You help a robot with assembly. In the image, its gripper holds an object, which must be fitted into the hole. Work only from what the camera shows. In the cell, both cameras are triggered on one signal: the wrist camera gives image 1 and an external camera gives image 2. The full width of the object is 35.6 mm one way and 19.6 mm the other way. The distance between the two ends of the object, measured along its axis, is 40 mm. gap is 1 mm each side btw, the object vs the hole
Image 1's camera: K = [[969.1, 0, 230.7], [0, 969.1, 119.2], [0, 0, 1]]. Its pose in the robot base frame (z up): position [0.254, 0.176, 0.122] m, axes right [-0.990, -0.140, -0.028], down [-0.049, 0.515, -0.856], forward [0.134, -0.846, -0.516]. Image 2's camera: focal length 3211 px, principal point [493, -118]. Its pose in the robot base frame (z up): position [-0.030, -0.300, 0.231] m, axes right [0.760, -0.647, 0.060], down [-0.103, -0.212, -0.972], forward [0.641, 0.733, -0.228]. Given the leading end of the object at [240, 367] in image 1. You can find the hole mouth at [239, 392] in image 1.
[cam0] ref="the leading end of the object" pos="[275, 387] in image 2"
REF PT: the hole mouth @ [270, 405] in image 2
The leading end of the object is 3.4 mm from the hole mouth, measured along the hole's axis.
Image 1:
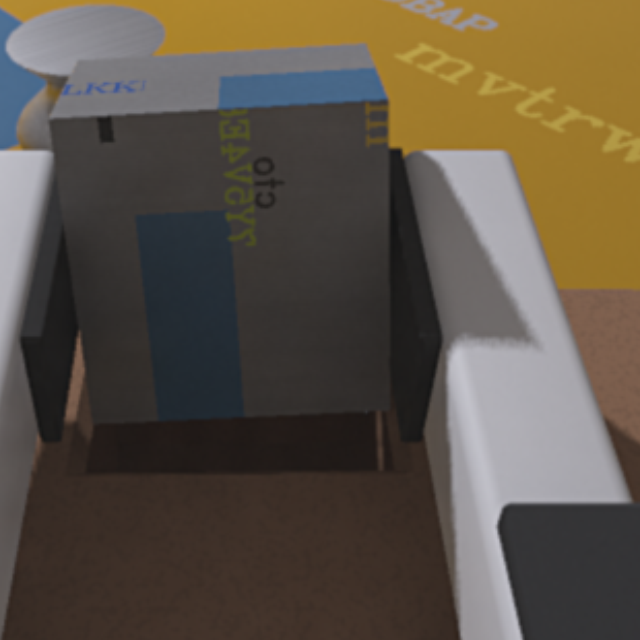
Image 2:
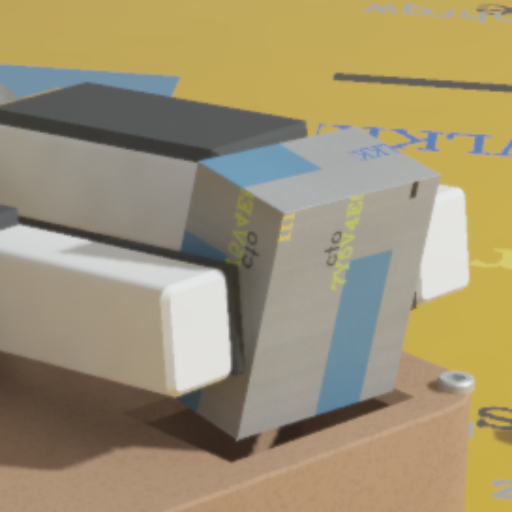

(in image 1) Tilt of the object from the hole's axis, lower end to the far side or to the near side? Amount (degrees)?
9° to the near side
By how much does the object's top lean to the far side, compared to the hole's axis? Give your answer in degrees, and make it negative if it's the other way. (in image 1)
9
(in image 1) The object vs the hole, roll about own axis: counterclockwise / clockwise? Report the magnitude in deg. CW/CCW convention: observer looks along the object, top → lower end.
1° counterclockwise
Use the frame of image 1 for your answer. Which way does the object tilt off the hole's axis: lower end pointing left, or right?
right
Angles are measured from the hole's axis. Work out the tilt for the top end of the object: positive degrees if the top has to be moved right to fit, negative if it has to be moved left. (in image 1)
+2°
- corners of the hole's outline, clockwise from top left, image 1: [105, 335], [375, 332], [395, 459], [83, 462]
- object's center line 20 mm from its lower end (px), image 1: [230, 230]
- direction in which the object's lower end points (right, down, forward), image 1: [0.06, 0.93, 0.37]
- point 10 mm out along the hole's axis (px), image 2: [273, 347]
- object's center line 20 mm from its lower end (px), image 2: [298, 277]
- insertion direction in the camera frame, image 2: [-0.06, 0.97, 0.23]
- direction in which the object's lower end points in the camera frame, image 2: [-0.21, 0.93, 0.30]
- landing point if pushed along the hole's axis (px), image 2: [274, 407]
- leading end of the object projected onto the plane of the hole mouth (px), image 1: [241, 386]
